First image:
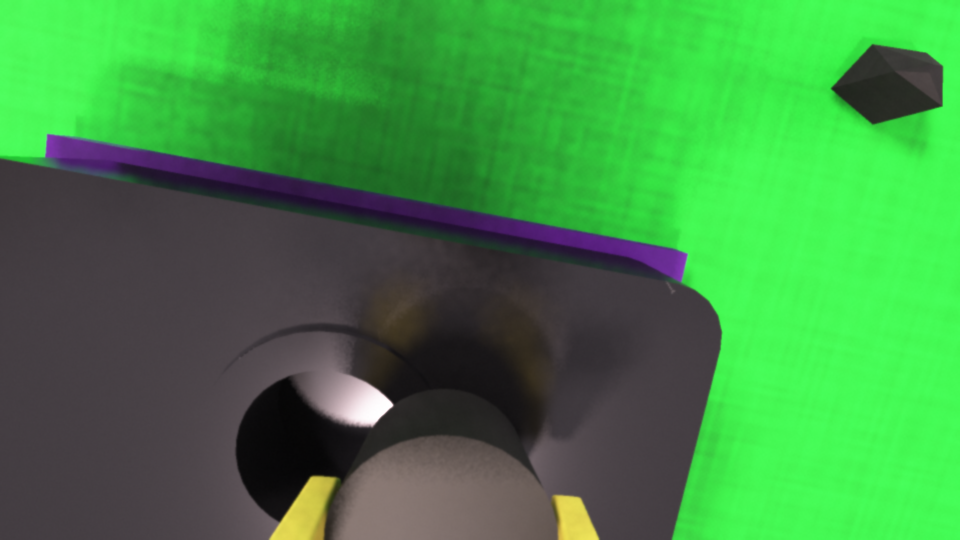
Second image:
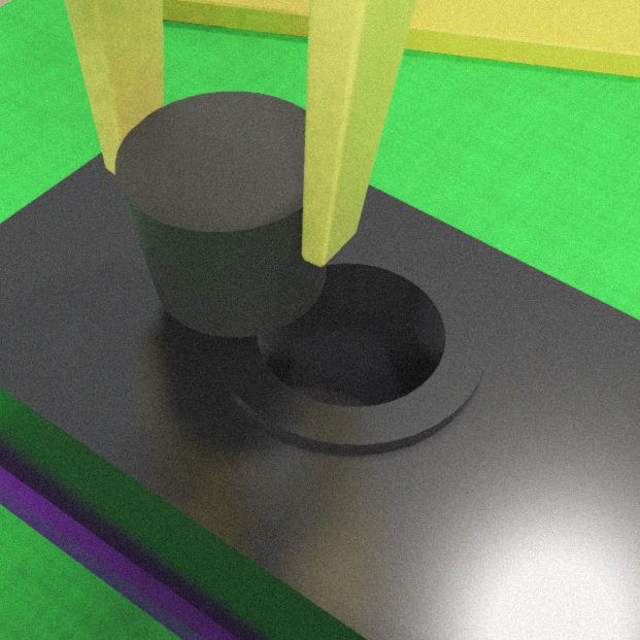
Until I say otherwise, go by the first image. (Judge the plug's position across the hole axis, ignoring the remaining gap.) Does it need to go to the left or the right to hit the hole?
left
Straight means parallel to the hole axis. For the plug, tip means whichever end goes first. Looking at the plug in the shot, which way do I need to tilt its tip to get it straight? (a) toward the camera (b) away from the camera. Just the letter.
a
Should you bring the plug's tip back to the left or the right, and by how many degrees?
The right, 2°
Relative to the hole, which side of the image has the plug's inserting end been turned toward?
Left
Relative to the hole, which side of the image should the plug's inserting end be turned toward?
Right
